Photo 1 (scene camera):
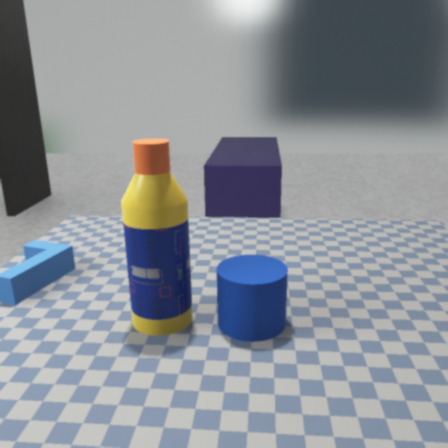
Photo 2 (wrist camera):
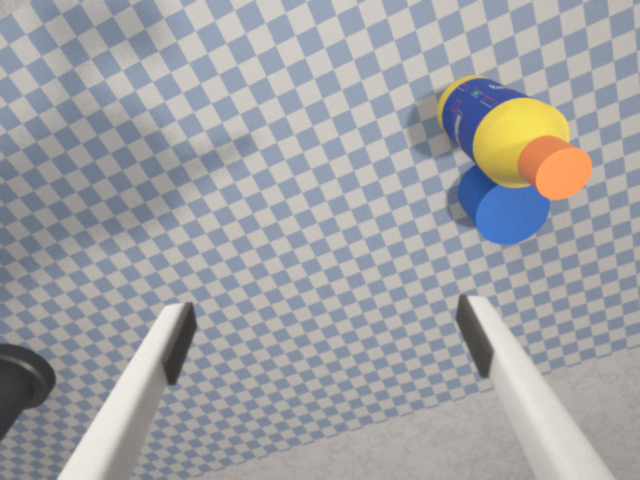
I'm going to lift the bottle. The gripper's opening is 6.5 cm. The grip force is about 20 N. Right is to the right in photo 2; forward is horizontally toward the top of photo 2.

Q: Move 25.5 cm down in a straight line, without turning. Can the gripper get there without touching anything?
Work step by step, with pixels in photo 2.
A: Path of the gripper's tip: (325, 310) to (320, 102)
Height above the table: 28.1 cm to 2.5 cm
Nothing is in the way.
Answer: Yes
